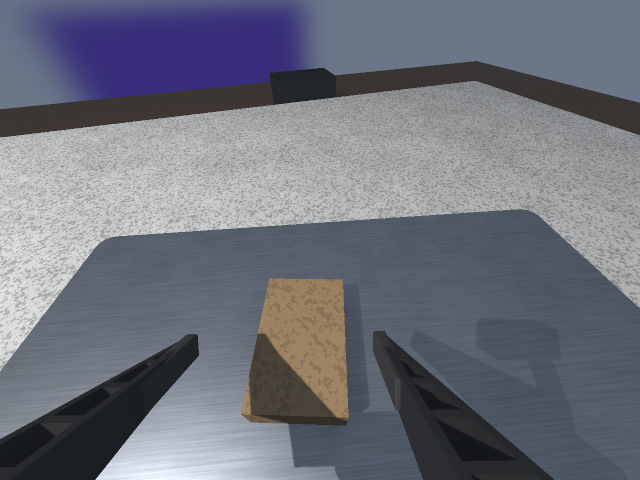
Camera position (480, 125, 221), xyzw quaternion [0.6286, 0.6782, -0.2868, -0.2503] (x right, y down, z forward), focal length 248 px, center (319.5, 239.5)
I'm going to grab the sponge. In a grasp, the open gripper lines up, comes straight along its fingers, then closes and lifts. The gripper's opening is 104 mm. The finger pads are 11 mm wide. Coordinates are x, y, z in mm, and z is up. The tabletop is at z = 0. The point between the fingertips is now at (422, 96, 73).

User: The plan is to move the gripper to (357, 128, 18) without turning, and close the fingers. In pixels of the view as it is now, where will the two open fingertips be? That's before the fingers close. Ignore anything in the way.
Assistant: (283, 301) and (396, 299)

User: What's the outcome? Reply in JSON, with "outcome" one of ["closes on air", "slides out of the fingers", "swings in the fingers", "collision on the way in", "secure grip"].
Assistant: {"outcome": "collision on the way in"}

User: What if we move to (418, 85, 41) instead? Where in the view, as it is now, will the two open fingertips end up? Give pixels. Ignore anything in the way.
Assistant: (203, 355) and (350, 352)

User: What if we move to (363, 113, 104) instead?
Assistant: (244, 239) and (399, 235)

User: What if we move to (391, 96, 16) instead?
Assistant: (239, 334) and (361, 332)
